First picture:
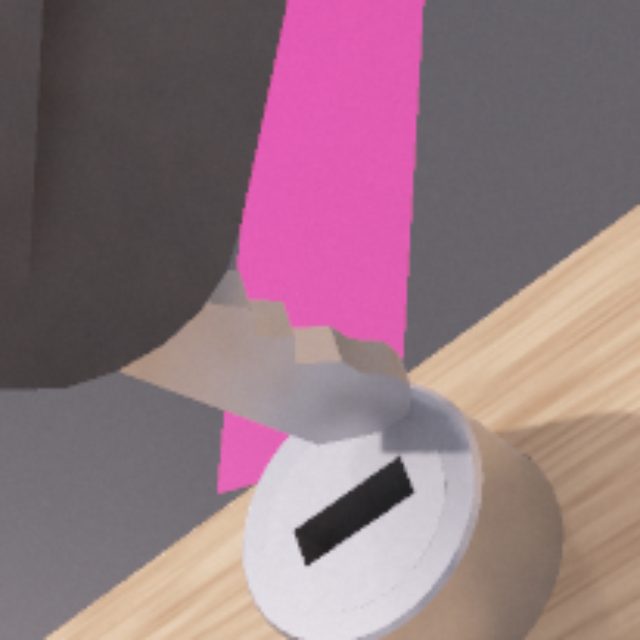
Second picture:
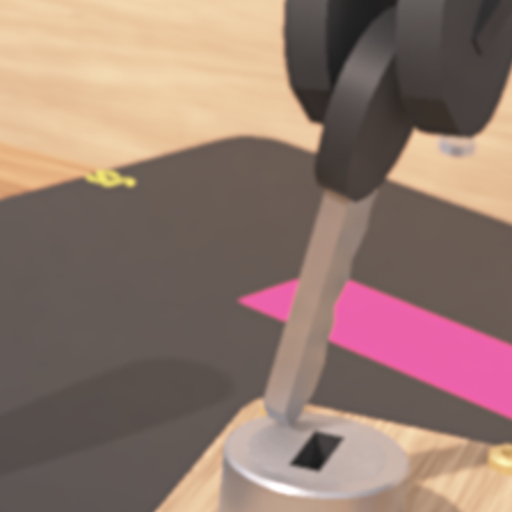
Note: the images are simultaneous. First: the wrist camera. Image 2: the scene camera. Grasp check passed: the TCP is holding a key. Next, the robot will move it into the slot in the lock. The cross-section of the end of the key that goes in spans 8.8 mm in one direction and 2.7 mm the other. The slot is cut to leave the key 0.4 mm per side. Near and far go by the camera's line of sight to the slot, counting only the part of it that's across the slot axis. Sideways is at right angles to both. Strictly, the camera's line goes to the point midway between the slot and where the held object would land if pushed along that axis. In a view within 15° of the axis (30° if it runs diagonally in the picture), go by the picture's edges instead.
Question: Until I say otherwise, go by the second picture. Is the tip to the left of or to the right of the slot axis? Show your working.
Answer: Tip at [283, 417], slot at [317, 451]
Gap along the axis ≈ 0.5 mm
Pushed straight in, it lands at [283, 421]
Its miss has a component of 37.0 px to the left
Scale that way ≈ 9.24 px/mm
Offset = 37.0 / 9.24 = 4.0 mm
Answer: left

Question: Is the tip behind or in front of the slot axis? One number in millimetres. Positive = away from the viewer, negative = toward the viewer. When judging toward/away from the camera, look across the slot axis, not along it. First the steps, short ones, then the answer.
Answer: The second picture: tip at [283, 417], slot at [317, 451]
The first picture: tip at [387, 407], slot at [352, 512]
Let g be the gap along the axis, d the offset away from the second picture's camera, and s the offset to the right in the second picture
s ≈ -4.0 mm
In the second picture it looks 3.3 mm out along the axis: 0.9 g + 0.44 d = 3.3
In the first picture it looks -7.4 mm across the axis (down is positive): -0.97 d + 0.26 s = -7.4
Solving: g = 0.5 mm, d = 6.6 mm
Answer: 6.6

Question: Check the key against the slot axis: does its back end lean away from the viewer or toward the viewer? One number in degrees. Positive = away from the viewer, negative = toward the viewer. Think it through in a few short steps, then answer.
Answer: If it were straight, the key would be seen about 65° from end-on
It's seen about 60° from end-on
Its back end leans 65 - 60 = 5° toward the viewer, so its tip points away from the viewer
Answer: -5

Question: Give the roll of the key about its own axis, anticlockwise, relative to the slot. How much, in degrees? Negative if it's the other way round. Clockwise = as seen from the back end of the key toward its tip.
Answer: -7

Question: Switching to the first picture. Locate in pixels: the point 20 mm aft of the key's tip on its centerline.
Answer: [215, 336]

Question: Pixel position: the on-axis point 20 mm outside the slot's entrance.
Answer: [171, 401]

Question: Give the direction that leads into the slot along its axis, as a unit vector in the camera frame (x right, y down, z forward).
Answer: [0.70, 0.29, 0.65]

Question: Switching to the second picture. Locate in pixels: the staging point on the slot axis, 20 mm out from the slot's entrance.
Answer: [338, 277]

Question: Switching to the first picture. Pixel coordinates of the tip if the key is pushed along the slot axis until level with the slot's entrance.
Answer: [391, 410]

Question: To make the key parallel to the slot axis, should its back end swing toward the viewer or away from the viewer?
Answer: away

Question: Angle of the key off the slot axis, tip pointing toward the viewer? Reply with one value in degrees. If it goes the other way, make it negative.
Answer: -8
